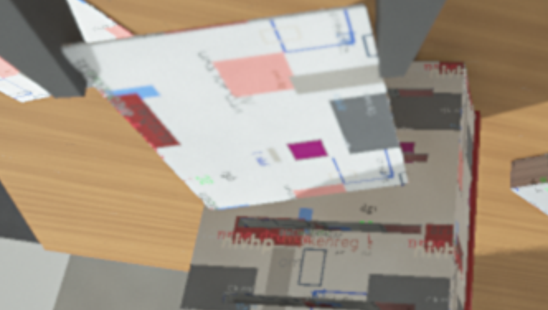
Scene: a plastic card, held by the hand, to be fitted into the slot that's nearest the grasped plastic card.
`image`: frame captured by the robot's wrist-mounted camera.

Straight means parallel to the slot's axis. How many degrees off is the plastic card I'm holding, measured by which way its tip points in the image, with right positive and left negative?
-4°
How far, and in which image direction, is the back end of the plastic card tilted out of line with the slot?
4° to the right
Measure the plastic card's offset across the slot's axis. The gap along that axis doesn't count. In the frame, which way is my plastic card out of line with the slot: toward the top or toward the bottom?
top
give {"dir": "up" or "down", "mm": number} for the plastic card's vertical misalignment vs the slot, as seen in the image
{"dir": "up", "mm": 1}
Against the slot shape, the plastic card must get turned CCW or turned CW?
CW
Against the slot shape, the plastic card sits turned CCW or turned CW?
CCW
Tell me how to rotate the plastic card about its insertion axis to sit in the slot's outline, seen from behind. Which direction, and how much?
Clockwise, 11 degrees
